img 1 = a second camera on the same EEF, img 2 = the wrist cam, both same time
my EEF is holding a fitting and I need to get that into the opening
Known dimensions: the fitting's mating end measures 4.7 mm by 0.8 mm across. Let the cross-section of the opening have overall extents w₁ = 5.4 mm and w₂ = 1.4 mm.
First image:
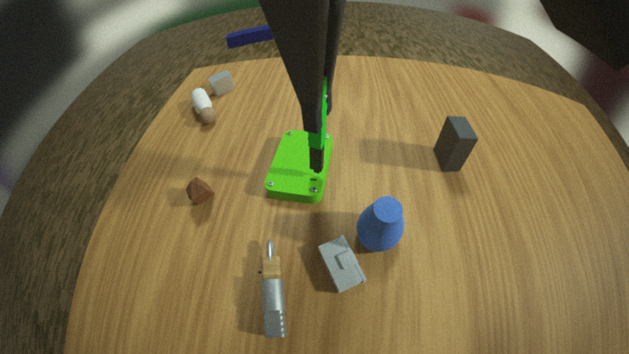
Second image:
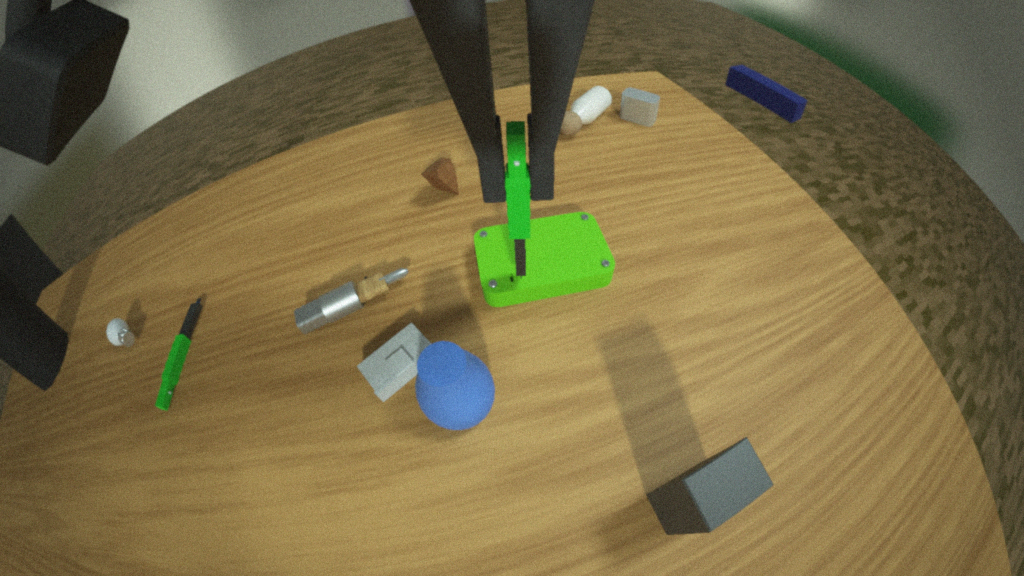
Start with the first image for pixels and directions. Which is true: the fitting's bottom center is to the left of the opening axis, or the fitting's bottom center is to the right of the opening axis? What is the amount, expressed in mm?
right, 3.2 mm
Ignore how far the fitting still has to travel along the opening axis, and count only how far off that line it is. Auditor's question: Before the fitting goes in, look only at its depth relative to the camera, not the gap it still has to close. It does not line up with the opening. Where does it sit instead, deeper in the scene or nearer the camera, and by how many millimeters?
Deeper in the scene, 3.8 mm
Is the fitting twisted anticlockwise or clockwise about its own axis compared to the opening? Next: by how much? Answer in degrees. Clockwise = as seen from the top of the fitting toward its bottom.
Hard to tell from this view: probably between 23 degrees clockwise and 6 degrees anticlockwise. A closer look or another angle would help.
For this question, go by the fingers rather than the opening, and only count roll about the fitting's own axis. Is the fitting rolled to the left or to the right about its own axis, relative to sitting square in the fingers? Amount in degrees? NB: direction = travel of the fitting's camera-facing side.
Can't tell exactly from this view: somewhere between 22 degrees left and 7 degrees right. I'd look again from closer, or from another side.
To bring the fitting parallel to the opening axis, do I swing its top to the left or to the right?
left
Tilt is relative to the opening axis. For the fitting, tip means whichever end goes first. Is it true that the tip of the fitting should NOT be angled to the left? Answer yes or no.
yes
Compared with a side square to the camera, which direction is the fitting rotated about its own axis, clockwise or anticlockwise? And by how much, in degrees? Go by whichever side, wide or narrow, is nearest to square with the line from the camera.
Can't tell exactly from this view: somewhere between 38 degrees clockwise and 8 degrees anticlockwise. I'd look again from closer, or from another side.
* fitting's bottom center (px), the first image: [316, 172]
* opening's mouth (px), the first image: [312, 179]
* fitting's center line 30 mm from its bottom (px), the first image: [316, 145]
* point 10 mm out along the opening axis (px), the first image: [312, 171]
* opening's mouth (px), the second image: [511, 277]
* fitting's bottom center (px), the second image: [521, 274]
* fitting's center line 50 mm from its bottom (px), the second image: [518, 197]
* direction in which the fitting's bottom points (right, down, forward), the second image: [0.04, 0.54, 0.84]
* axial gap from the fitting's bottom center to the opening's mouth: 2.9 mm
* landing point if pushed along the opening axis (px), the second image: [521, 278]
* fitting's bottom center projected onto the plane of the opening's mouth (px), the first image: [316, 175]
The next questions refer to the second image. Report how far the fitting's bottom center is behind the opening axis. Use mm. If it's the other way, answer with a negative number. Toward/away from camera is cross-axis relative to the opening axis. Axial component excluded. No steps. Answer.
-1.4
